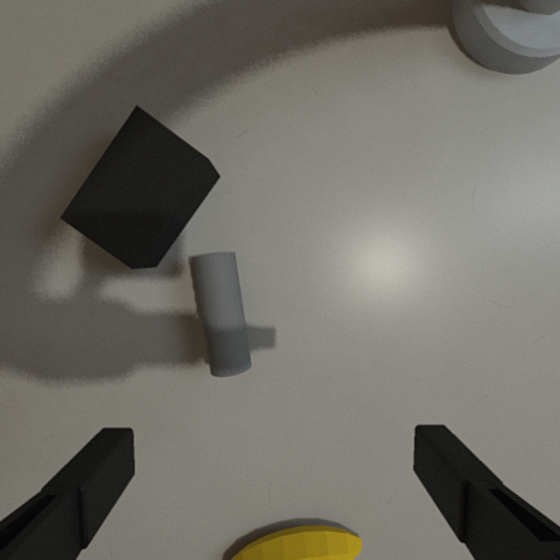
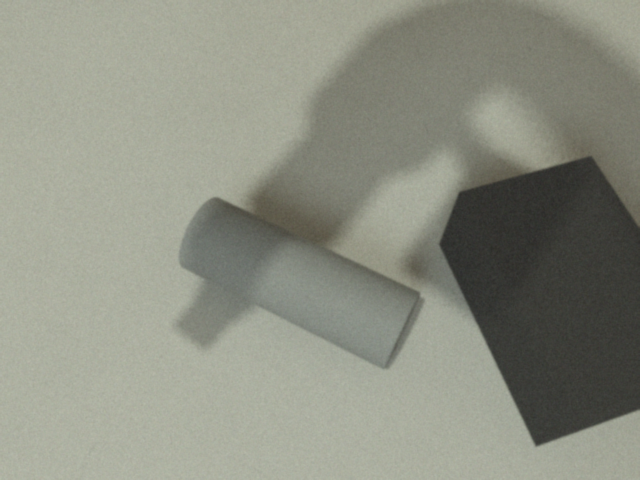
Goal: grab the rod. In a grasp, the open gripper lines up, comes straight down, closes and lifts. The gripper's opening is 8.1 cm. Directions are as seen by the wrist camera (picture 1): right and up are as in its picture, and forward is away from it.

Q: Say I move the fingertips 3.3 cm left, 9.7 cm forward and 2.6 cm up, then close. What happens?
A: It slips out of the fingers as they lift.

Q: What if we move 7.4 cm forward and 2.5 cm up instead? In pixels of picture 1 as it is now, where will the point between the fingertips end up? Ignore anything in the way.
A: (277, 325)

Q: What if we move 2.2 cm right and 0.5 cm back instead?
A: (354, 459)

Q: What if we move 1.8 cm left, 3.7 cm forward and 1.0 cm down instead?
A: (233, 423)

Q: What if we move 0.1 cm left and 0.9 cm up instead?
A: (270, 418)

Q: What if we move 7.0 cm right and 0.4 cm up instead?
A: (516, 435)

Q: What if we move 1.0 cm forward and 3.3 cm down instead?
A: (276, 533)

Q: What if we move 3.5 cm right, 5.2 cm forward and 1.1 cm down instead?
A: (351, 409)

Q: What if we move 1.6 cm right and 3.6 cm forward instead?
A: (315, 399)
